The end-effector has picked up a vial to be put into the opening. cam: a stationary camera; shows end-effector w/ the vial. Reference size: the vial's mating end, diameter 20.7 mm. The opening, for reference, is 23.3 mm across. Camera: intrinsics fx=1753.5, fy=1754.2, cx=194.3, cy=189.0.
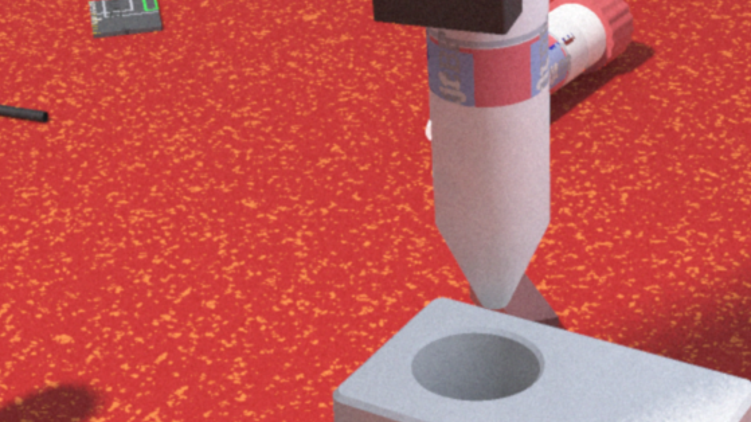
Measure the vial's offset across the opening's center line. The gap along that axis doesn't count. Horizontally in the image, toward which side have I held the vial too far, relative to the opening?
The right.

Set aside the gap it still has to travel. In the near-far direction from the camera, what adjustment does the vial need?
Move it nearer the camera.

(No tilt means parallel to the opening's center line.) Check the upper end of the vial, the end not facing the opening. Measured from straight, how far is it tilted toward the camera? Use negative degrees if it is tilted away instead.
4.1°

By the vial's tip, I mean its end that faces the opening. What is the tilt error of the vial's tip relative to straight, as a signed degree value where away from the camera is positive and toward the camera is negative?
+4.1°
